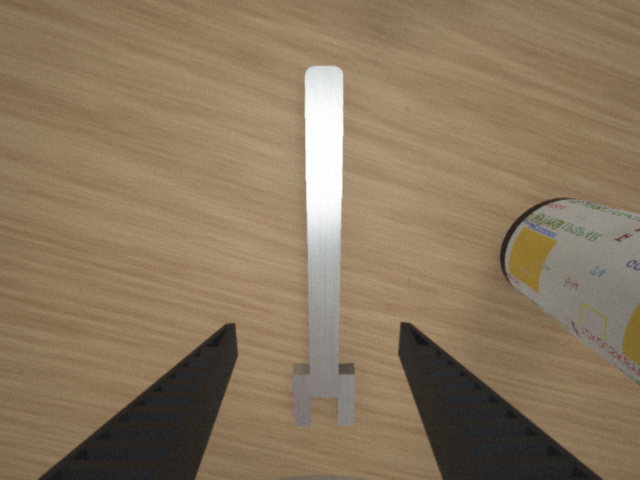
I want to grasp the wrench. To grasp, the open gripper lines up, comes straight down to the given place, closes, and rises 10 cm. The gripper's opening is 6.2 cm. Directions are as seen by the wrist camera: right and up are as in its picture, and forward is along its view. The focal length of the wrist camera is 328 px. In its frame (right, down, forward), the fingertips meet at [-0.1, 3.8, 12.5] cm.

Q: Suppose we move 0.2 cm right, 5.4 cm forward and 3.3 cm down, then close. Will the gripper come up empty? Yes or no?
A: No

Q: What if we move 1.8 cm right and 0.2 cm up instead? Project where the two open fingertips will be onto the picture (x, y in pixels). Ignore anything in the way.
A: [284, 333] and [446, 332]
